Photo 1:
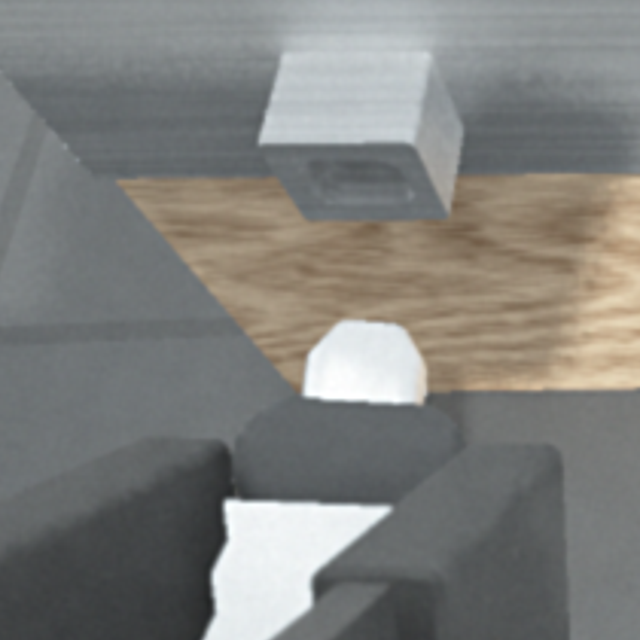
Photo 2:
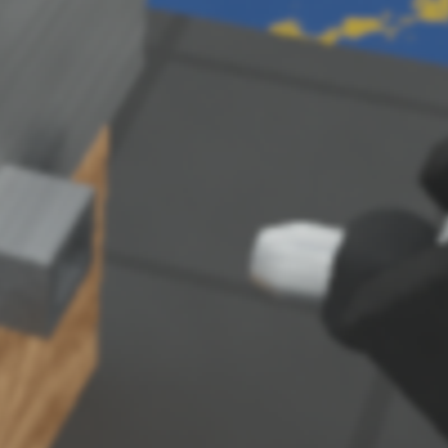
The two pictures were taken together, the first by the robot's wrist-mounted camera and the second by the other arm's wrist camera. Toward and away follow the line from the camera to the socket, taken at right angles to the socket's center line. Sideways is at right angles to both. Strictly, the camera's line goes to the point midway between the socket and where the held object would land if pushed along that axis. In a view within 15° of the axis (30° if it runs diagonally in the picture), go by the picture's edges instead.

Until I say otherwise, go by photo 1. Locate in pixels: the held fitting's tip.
(371, 335)
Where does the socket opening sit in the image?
(357, 183)
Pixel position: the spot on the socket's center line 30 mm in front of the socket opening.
(296, 464)
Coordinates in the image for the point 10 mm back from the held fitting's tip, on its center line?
(359, 437)
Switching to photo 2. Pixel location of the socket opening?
(72, 264)
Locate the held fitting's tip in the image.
(257, 254)
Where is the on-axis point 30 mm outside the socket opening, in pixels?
(335, 334)
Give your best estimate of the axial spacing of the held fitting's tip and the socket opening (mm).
19.2
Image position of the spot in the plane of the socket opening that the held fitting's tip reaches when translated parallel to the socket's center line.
(91, 212)
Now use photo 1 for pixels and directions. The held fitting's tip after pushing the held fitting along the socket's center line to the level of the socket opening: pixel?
(406, 161)
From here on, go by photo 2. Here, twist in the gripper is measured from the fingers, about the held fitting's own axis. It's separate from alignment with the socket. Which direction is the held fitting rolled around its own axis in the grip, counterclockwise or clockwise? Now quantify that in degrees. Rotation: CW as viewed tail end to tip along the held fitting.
18° clockwise
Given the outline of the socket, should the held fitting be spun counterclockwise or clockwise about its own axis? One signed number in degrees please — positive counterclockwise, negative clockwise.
18
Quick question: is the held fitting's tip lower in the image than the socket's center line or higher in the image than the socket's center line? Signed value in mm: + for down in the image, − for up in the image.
-6.2
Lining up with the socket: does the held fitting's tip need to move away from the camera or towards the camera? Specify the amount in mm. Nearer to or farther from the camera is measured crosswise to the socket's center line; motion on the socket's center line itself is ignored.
2.2 mm towards
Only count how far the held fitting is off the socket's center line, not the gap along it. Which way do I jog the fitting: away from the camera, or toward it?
toward
